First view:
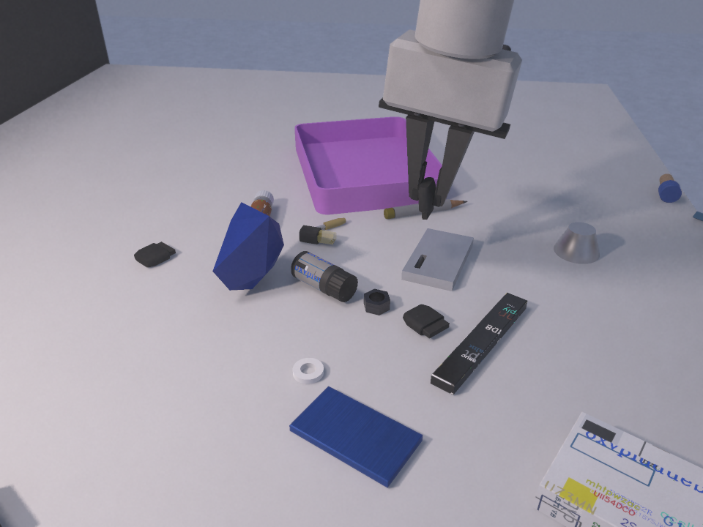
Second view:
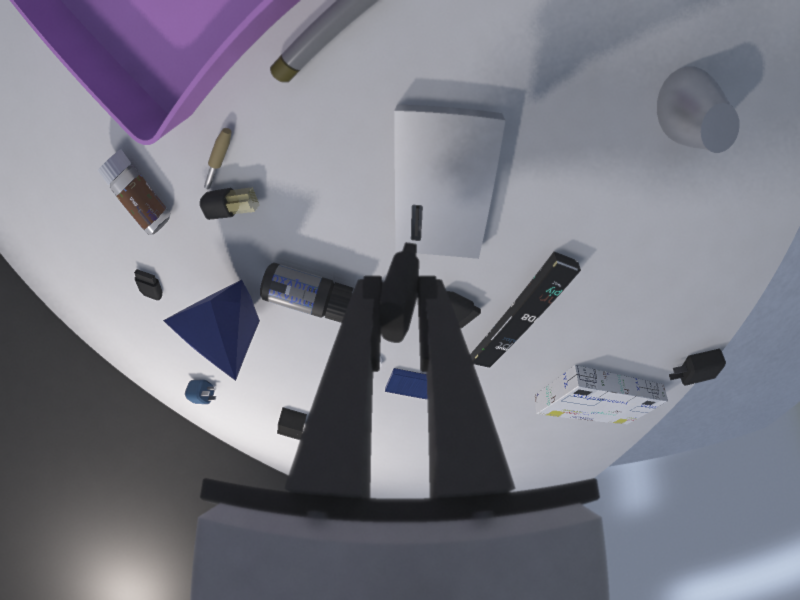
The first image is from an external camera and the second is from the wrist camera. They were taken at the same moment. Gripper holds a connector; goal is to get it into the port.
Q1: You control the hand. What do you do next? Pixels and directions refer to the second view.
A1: Tilt the connector's back end 6.8° right, pivoting on its leading end. Shift the connector 11 mm farther from the camera. Then push it straight in.
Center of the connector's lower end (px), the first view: (428, 214)
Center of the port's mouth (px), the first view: (420, 261)
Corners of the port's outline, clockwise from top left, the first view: (421, 254), (427, 255), (419, 268), (413, 267)
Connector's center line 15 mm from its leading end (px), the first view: (427, 197)
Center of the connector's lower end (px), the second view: (410, 264)
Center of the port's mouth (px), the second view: (416, 223)
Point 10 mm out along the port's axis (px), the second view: (414, 236)
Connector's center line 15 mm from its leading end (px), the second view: (401, 292)
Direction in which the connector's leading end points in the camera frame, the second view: [0.23, -0.74, 0.64]
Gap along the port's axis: 41 mm
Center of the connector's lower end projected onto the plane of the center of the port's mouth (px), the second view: (418, 204)
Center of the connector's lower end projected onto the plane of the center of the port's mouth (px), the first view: (424, 254)
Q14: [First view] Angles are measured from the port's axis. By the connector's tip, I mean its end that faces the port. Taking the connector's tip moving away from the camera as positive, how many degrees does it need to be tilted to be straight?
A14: 2.4°
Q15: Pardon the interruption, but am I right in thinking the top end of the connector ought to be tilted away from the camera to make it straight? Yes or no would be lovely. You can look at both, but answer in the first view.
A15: No
